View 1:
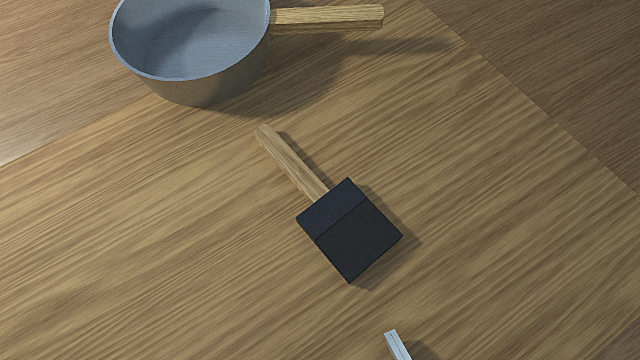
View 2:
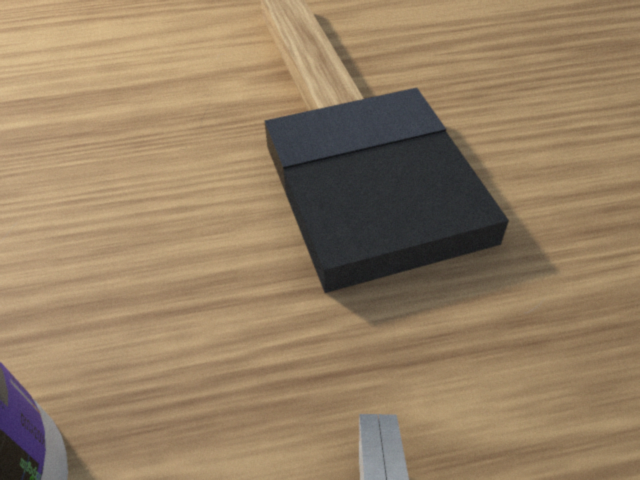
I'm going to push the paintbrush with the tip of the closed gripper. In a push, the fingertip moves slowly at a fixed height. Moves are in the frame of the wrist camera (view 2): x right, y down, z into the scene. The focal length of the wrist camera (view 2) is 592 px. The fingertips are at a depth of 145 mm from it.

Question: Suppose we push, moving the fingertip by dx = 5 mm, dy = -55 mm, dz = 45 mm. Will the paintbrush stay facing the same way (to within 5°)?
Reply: Yes.

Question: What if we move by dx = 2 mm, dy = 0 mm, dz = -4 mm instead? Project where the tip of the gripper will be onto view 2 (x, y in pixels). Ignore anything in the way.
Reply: (388, 441)

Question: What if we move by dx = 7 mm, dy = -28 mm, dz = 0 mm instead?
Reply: (405, 321)
